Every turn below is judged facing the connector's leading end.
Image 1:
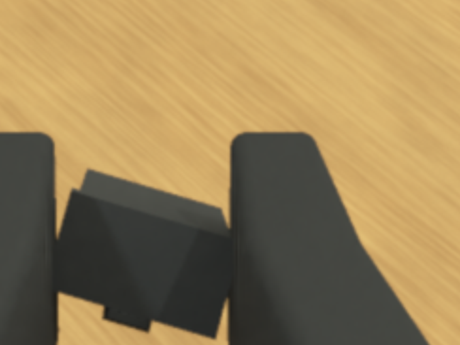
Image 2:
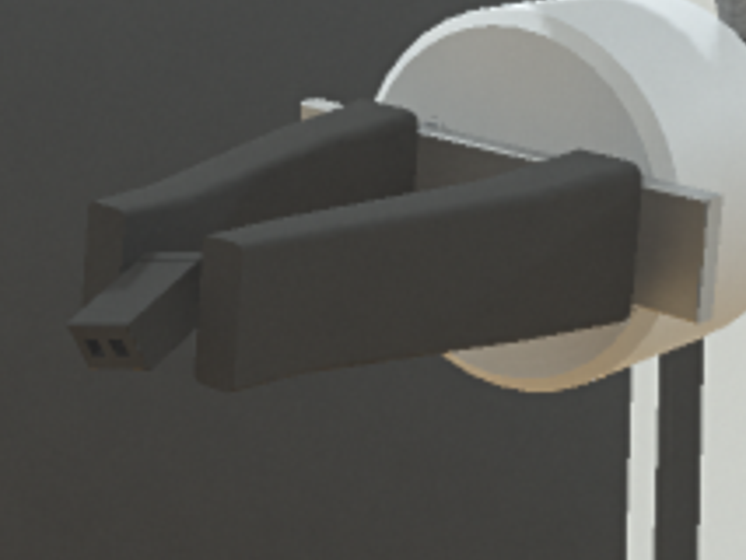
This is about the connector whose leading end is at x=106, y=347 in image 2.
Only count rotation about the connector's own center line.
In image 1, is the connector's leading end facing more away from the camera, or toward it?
Away
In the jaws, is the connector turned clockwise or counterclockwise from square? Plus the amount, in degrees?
Counterclockwise, 16°
